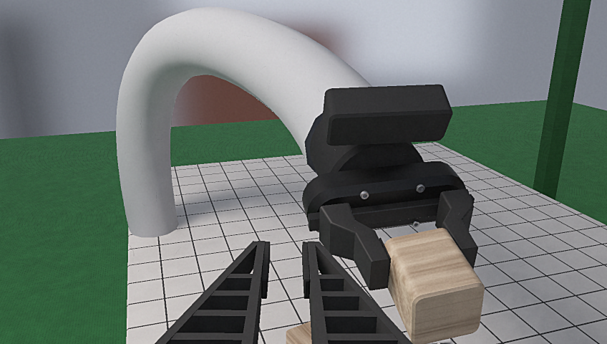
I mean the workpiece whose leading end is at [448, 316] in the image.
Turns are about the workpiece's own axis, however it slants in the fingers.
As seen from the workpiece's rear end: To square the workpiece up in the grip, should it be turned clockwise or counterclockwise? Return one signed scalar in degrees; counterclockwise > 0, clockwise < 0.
5
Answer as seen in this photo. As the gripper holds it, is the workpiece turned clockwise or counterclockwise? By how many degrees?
5 deg counterclockwise
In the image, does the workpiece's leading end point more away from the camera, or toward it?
Toward
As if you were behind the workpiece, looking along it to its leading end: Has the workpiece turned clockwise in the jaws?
Yes
